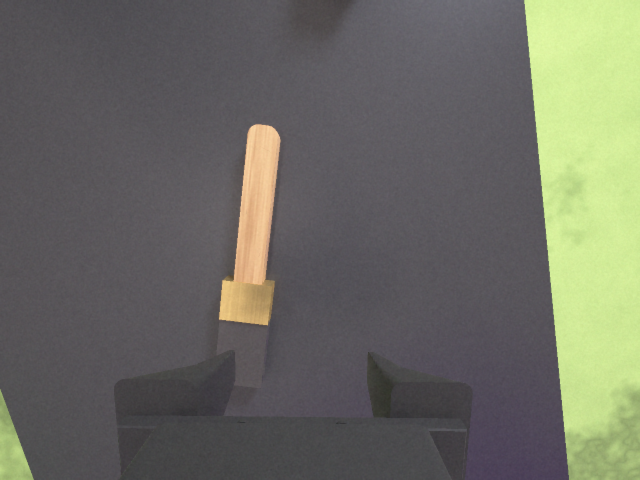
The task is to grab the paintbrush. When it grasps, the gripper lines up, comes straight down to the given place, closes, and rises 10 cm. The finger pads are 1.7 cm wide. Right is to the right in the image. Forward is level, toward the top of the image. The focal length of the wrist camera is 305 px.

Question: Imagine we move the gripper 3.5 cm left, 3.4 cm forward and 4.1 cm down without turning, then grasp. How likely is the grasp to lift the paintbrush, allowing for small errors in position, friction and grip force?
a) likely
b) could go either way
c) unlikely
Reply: b
